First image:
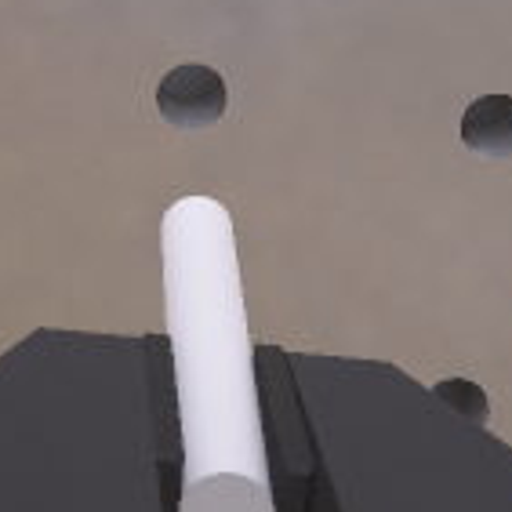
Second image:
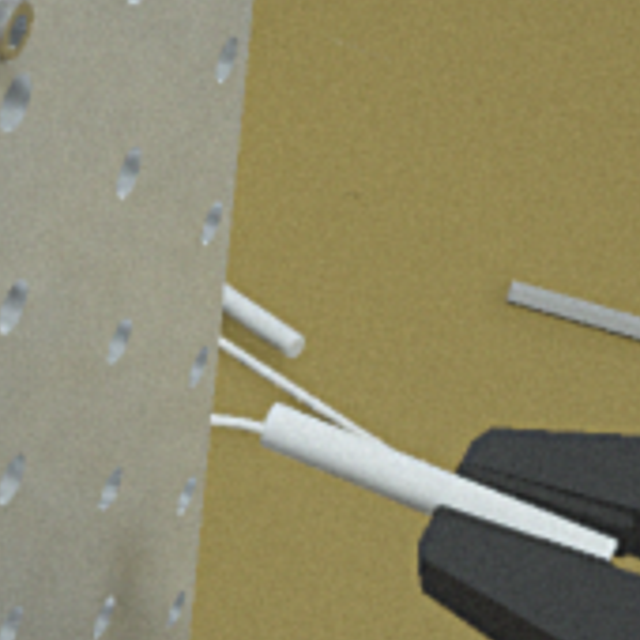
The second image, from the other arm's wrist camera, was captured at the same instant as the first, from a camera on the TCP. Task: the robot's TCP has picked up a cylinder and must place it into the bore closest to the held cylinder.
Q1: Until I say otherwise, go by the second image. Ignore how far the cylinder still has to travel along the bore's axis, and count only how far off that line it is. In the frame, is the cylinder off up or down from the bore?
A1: down
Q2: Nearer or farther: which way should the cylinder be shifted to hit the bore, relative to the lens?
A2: Nearer
